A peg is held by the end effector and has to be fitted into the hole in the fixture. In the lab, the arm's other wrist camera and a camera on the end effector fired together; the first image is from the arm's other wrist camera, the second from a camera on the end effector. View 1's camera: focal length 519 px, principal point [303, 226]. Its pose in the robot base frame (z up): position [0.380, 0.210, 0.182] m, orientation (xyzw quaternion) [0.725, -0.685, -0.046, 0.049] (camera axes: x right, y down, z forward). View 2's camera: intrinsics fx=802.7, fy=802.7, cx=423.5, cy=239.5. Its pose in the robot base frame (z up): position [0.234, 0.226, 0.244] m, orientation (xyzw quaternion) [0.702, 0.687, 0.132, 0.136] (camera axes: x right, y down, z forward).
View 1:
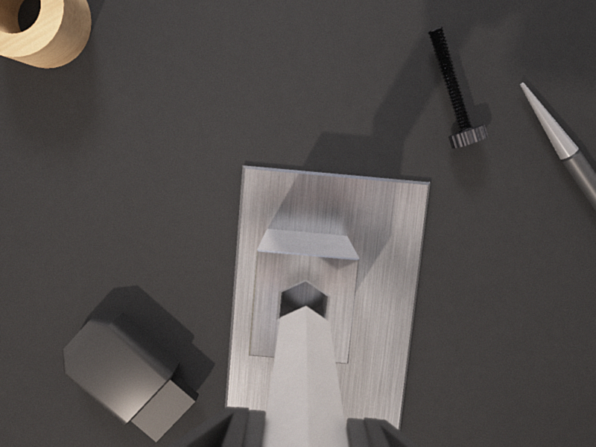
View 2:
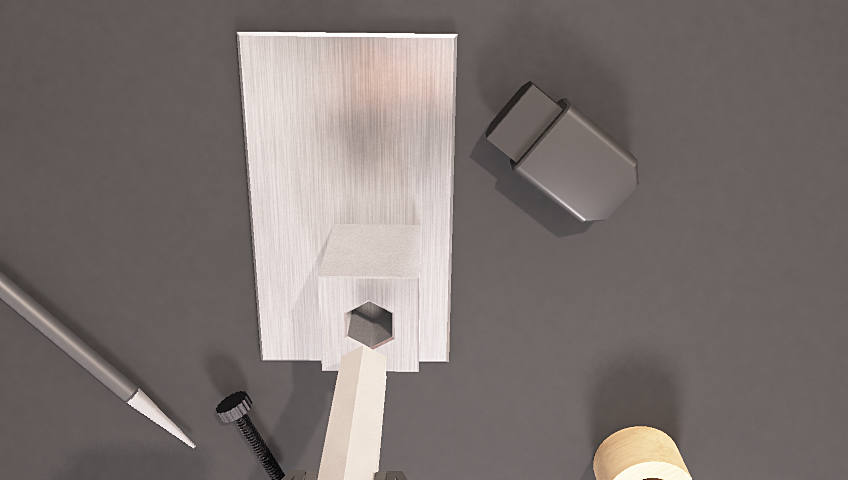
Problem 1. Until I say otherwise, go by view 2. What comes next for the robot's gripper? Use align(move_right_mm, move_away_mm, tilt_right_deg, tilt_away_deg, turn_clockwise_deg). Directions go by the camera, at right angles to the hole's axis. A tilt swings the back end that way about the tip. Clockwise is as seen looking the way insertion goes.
align(-0.1, -0.5, 0, 0, 0)
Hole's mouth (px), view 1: [303, 308]
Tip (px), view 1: [303, 333]
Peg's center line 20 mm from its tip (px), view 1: [303, 368]
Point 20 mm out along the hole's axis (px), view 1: [303, 332]
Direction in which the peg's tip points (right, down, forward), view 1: [0.00, -0.13, 0.99]
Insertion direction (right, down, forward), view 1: [0.00, -0.13, 0.99]
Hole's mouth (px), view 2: [369, 325]
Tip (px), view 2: [363, 367]
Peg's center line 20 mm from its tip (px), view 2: [357, 412]
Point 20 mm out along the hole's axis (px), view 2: [364, 362]
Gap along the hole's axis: 21.6 mm
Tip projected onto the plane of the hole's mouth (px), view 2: [369, 327]
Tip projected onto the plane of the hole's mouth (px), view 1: [303, 306]

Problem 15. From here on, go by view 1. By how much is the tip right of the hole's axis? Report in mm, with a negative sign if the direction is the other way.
0.1
